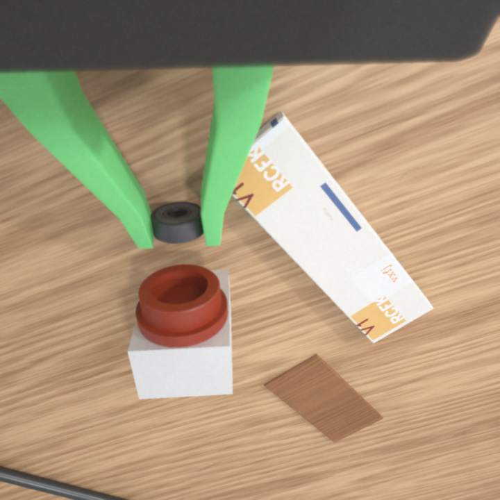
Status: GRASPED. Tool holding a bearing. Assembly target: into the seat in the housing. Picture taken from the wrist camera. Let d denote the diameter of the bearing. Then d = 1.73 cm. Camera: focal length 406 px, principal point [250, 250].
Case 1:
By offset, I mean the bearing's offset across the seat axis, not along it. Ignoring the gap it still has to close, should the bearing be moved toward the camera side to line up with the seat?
Yes
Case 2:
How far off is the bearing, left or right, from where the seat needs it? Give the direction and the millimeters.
2 mm right
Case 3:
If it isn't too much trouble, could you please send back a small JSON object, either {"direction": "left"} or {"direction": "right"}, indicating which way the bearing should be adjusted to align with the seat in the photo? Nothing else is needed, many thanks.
{"direction": "left"}
